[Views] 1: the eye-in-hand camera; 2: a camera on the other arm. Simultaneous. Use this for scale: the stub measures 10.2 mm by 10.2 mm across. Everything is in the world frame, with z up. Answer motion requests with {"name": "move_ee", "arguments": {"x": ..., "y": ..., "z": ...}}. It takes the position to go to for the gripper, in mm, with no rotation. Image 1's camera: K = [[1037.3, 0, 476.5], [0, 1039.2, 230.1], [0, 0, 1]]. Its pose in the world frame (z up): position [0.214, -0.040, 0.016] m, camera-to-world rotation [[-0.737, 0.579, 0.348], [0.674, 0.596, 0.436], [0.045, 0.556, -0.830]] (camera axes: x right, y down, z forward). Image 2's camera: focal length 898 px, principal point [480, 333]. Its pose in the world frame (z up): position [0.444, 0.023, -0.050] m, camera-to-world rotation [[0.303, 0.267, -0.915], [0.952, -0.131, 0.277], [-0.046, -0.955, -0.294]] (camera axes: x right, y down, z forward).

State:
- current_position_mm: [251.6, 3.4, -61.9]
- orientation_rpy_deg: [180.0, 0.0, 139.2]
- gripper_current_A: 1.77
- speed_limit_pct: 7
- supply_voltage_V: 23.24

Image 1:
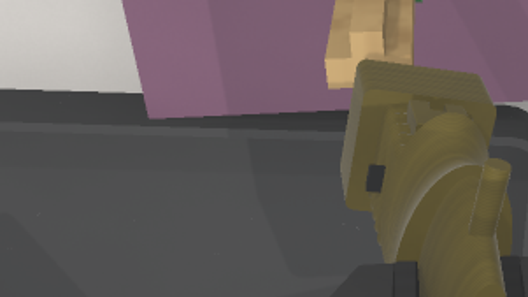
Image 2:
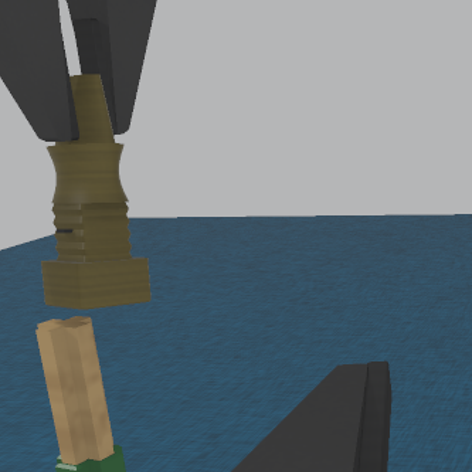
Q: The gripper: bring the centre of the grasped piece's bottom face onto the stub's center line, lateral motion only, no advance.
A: {"name": "move_ee", "arguments": {"x": 251.5, "y": -3.6, "z": -61.9}}

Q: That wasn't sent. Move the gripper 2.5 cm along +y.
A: {"name": "move_ee", "arguments": {"x": 251.6, "y": 28.4, "z": -61.9}}
